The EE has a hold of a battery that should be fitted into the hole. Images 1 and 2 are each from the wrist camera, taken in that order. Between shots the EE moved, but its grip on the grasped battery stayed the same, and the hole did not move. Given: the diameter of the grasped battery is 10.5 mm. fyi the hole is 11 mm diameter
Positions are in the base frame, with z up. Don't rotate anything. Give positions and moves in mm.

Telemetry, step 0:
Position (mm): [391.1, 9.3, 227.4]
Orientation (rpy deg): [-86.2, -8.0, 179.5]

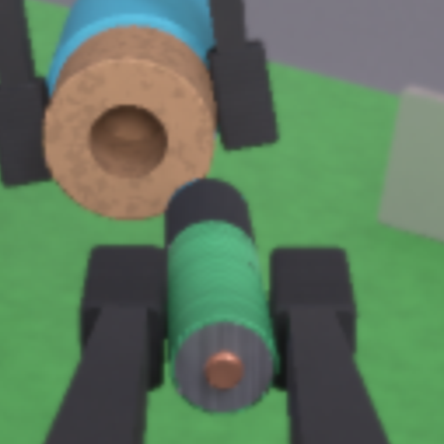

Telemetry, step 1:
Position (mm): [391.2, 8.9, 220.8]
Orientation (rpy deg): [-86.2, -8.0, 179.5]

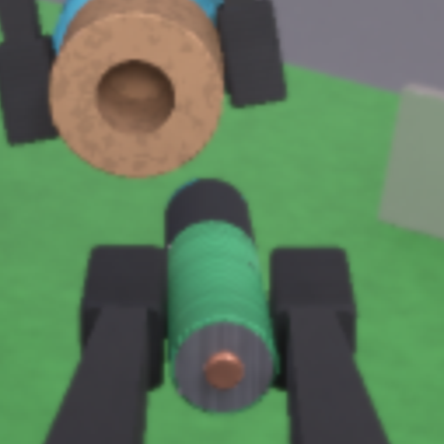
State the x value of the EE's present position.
391.2

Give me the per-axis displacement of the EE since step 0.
[0.1, -0.4, -6.6]
